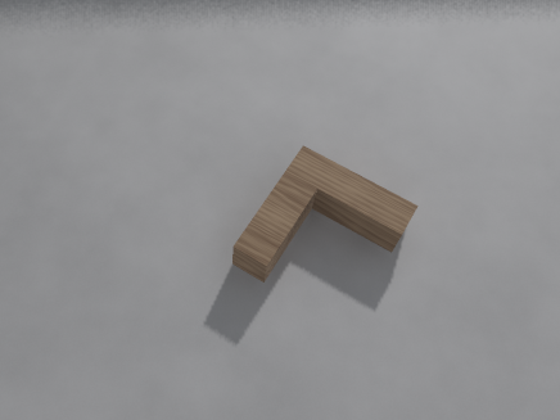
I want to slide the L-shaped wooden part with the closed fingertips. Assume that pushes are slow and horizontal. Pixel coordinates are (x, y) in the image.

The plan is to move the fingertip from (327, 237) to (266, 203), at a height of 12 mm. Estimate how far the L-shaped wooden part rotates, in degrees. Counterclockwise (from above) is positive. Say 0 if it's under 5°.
-19
